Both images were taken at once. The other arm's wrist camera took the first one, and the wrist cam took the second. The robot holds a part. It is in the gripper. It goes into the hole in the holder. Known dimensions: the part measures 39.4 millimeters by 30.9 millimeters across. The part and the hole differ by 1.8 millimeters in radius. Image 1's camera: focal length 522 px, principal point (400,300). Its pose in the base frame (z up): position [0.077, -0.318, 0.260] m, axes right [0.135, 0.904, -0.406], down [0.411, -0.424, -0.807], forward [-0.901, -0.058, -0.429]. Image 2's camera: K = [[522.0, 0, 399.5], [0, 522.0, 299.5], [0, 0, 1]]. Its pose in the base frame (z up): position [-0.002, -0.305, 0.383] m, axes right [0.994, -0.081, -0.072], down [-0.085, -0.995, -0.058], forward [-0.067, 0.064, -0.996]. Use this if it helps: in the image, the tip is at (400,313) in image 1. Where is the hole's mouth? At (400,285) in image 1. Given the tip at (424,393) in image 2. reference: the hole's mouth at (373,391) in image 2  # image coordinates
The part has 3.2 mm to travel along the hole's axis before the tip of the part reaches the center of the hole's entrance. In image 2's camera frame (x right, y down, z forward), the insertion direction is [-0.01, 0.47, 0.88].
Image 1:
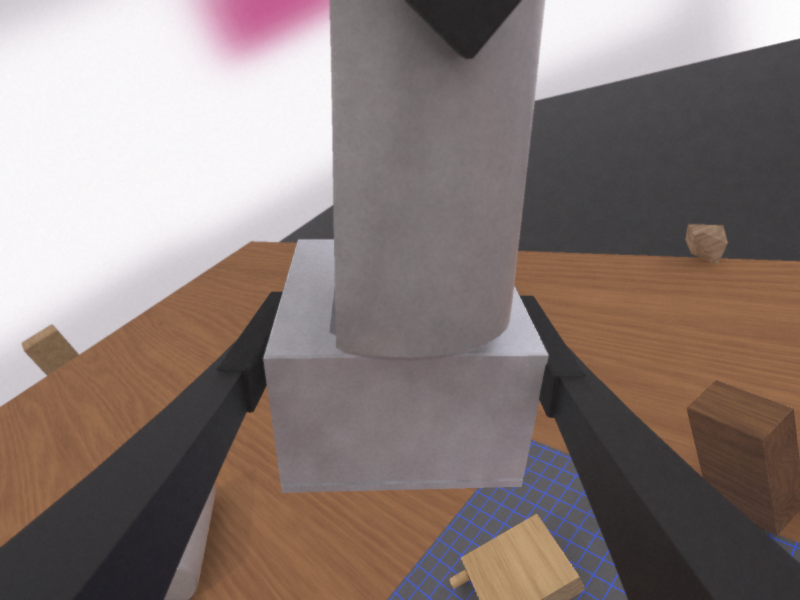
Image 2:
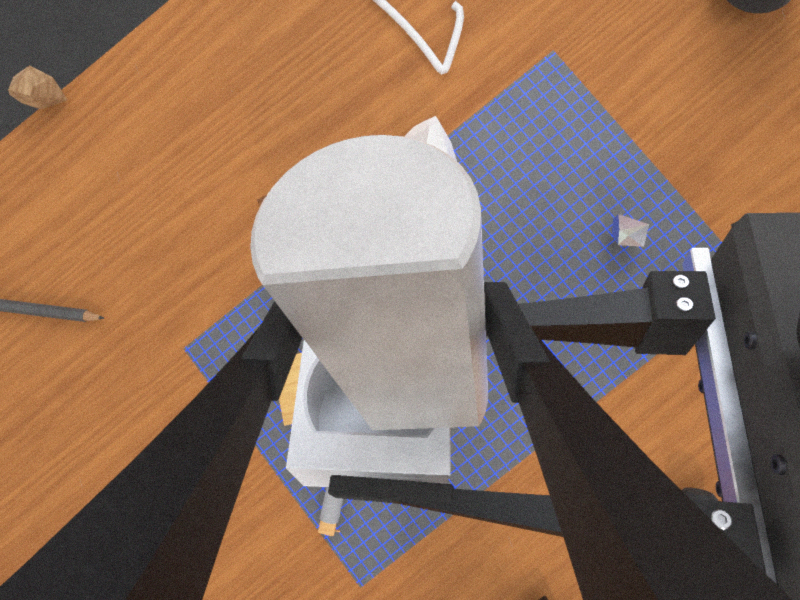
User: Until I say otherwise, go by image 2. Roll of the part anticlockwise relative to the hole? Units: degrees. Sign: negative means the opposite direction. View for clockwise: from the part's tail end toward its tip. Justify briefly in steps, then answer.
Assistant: Across its tip, its midline runs from (367,396) to (483,391)
Matched to the hole, that would run from (367,394) to (483,393)
So it's rolled about 2° anticlockwise
So: 2
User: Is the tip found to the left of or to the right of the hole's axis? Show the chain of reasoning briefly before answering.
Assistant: Tip at (424,393), hole at (373,391)
Gap along the axis ≈ 3.2 mm
Pushed straight in, it lands at (424,397)
Its miss has a component of 50.8 px to the right
Scale that way ≈ 3.12 px/mm
Offset = 50.8 / 3.12 = 16.3 mm
So: Right
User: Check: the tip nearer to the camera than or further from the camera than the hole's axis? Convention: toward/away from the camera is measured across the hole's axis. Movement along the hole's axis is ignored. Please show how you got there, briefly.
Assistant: Image 2: tip at (424,393), hole at (373,391)
Image 1: tip at (400,313), hole at (400,285)
Let g be the gap along the axis, d the offset away from image 2's camera, and s the offset to the right in image 2
s ≈ 16.3 mm
In image 2 it looks -2.7 mm out along the axis: 0.32 g + 0.94 d - 0.14 s = -2.7
In image 1 it looks -5.1 mm out along the axis: 0.88 g + 0.04 d - 0.48 s = -5.1
Solving: g = 3.2 mm, d = -1.5 mm
So: Nearer
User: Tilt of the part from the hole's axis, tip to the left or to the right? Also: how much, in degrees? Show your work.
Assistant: Tip at (424,393)
50 mm back along its center line: (399,322)
If it were straight, that would be at (435,325)
The difference has a component of 35.9 px to the left
At about 4.34 px/mm, that's 35.9 / 4.34 = 8.3 mm
Its tail end leans asin(8.3 / 50) = 10° that way, so its tip points to the right
So: Right, 10 degrees
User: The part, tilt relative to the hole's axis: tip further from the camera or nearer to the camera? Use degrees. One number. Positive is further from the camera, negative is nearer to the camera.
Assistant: -1
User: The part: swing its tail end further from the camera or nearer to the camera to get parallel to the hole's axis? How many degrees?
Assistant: Nearer, 1 degree
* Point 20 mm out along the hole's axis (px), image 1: (403,195)
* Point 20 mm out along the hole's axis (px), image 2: (370,369)
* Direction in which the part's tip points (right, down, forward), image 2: [0.16, 0.48, 0.86]
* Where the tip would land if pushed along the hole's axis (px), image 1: (399,328)
